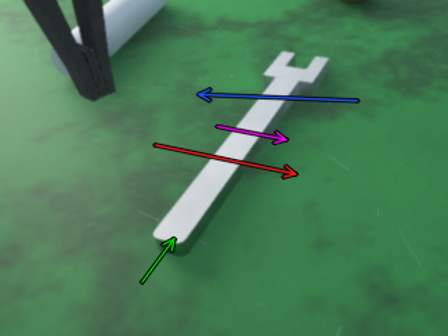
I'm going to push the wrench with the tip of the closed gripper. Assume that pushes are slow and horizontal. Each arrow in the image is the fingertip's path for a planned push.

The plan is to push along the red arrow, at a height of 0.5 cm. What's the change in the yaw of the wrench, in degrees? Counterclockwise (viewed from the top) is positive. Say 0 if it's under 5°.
31
